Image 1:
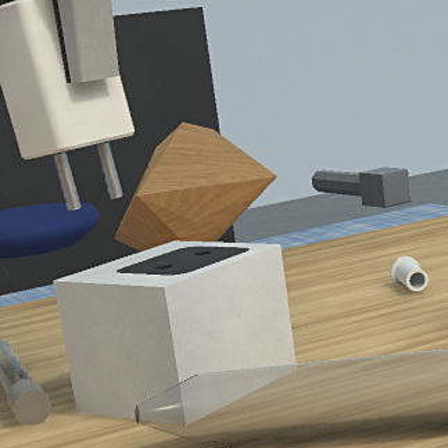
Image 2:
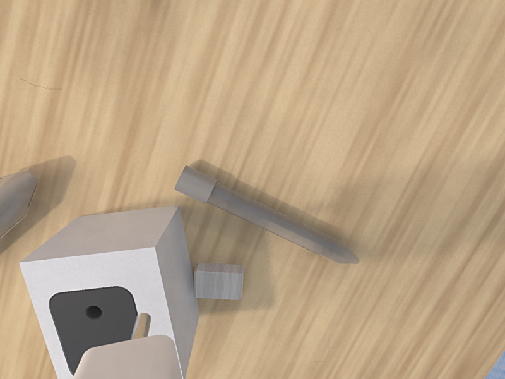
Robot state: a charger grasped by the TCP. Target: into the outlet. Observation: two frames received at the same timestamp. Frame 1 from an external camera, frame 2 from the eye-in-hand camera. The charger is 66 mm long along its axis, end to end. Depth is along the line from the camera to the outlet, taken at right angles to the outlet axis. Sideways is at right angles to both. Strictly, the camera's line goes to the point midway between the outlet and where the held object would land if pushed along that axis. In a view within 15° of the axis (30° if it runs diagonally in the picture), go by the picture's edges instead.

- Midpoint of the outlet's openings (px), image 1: [183, 259]
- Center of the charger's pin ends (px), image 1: [96, 203]
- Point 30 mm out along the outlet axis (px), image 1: [169, 168]
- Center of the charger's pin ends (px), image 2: [150, 345]
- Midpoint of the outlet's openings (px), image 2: [100, 335]
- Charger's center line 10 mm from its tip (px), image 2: [145, 369]
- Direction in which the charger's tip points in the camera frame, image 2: [-0.14, -0.26, 0.96]
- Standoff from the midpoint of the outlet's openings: 20.3 mm
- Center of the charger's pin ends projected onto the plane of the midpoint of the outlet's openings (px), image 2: [165, 305]
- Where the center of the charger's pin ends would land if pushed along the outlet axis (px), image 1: [106, 263]
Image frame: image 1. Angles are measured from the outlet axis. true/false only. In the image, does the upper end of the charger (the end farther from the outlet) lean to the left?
true
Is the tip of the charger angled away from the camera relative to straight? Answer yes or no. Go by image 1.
no
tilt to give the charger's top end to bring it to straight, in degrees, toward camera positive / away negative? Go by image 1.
+6°
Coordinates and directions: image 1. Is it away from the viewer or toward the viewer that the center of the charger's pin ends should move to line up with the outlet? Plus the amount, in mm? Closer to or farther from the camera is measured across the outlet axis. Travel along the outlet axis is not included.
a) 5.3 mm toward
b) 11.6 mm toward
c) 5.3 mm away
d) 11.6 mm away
b
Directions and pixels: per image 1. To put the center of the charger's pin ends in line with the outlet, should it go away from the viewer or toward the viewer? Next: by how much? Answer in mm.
11.6 mm toward
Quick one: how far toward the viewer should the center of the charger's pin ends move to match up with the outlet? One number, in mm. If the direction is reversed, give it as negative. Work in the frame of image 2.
-22.2
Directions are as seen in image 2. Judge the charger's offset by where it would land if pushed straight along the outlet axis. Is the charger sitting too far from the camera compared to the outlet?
No
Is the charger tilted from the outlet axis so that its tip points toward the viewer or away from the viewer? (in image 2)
Away
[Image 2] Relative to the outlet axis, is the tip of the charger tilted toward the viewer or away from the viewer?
Away
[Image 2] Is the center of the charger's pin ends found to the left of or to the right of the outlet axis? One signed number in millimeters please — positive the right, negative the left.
16.1
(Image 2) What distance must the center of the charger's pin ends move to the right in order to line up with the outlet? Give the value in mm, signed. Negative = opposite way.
-16.1
